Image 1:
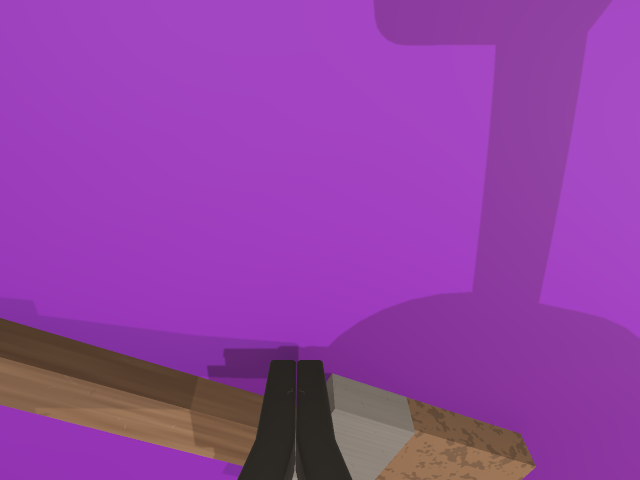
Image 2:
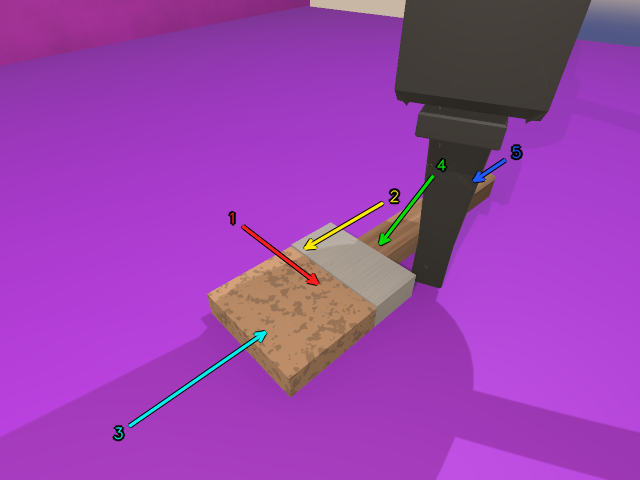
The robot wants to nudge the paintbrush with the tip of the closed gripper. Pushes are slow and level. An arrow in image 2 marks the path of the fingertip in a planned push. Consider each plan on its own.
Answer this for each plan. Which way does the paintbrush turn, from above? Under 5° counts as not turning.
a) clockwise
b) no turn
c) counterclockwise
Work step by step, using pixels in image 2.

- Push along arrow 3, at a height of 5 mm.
Center of mass: (367, 258)
Path: (130, 425) to (264, 332)
Looking along the push, its line passes 1 mm right of the center of mass.
That leaves almost no lever to turn it.
Answer: b

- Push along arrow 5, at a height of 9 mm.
Center of mass: (367, 258)
Path: (504, 160) to (474, 180)
Looking along the push, its line passes 1 mm right of the center of mass.
That leaves almost no lever to turn it.
Answer: b
